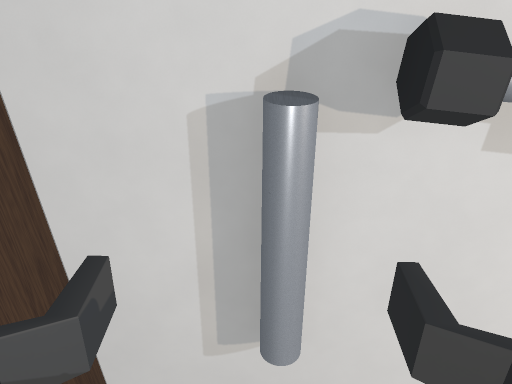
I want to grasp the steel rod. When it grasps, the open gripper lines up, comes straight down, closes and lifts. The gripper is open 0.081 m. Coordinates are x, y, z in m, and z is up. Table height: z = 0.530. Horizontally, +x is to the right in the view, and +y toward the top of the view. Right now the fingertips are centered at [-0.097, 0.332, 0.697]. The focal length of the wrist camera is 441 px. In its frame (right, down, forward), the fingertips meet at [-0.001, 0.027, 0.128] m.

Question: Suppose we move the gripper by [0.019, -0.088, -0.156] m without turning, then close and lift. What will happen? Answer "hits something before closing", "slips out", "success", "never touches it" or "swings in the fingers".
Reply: success

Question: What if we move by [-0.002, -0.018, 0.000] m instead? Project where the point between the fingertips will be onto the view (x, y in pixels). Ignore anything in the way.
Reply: [245, 330]

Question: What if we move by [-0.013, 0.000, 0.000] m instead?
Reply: [208, 284]

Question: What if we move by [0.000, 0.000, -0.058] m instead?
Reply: [254, 191]

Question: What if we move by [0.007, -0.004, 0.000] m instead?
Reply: [275, 296]

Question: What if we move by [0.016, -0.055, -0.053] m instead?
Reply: [289, 305]

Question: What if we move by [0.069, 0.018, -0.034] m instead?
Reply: [456, 177]

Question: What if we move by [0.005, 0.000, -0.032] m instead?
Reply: [269, 225]

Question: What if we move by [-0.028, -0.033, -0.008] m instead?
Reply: [170, 345]
